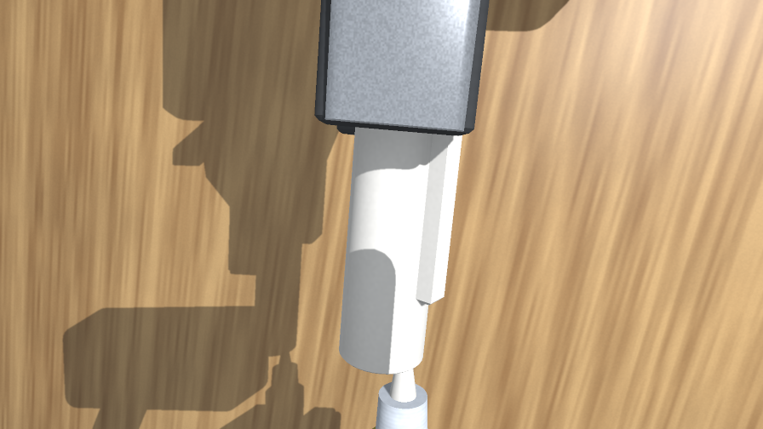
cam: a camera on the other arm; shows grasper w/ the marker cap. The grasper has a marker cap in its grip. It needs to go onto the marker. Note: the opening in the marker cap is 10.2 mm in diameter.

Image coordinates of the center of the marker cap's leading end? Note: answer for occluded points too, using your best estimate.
[380, 351]
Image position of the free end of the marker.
[404, 362]
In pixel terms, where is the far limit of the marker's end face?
[404, 358]
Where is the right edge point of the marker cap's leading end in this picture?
[422, 356]
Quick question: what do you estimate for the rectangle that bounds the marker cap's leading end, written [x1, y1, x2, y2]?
[338, 332, 422, 375]
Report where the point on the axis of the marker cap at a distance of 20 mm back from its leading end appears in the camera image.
[391, 234]
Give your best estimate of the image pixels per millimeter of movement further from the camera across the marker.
2.9
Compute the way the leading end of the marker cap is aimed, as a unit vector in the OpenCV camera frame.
[-0.09, 0.99, 0.15]
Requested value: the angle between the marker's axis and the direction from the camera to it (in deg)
63
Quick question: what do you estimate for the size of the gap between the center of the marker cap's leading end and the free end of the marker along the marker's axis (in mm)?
1.5
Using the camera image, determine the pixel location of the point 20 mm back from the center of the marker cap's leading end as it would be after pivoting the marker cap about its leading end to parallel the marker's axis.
[384, 233]
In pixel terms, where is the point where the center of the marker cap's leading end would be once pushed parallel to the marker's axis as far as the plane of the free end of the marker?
[380, 360]
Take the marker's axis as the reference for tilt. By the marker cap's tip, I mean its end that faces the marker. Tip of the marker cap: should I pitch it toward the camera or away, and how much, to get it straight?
Toward, 2°
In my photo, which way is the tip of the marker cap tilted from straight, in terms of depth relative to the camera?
Away from the camera
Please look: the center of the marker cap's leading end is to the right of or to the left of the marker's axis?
left
